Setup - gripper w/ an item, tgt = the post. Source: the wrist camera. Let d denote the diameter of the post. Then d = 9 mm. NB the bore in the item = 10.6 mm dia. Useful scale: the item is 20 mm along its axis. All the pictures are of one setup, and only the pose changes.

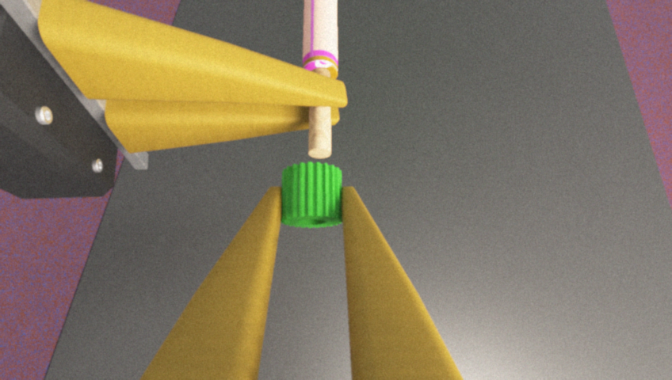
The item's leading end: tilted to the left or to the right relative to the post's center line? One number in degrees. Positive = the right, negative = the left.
-1
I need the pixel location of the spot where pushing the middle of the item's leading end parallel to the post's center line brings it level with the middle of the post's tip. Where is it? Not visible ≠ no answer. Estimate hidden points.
(312,153)
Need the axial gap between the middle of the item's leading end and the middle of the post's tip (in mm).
8.4 mm

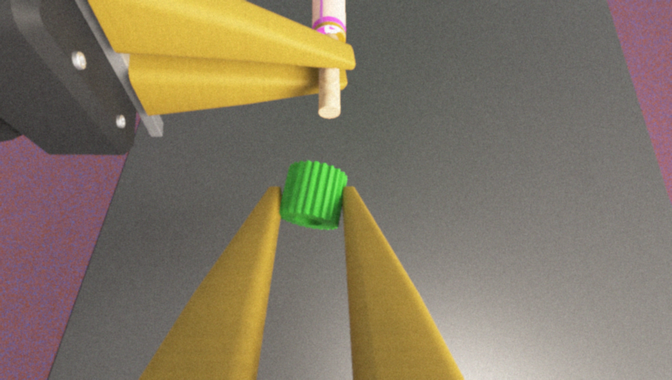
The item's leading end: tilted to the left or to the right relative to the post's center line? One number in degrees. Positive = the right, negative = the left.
+11
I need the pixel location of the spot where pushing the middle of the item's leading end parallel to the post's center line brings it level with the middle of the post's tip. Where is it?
(318,111)
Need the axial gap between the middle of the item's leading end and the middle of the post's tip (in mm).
28.3 mm
